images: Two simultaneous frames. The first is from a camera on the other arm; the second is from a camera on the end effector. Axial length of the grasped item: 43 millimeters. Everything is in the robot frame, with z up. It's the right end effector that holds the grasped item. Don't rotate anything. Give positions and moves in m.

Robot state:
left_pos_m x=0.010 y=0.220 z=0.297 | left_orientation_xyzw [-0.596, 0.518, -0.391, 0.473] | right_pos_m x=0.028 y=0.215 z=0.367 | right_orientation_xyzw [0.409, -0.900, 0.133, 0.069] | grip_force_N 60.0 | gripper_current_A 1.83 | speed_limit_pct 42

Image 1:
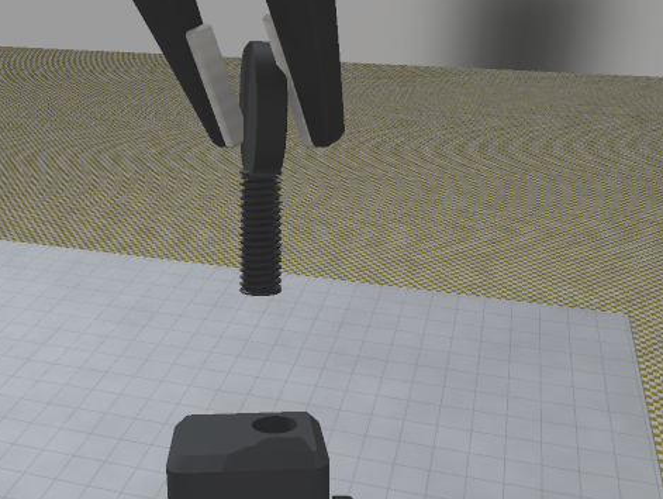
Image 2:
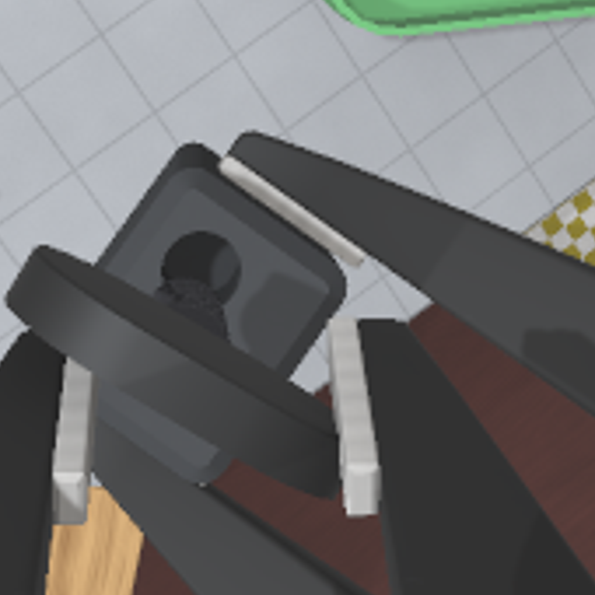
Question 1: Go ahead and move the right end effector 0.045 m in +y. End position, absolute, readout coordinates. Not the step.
x=0.028 y=0.260 z=0.367
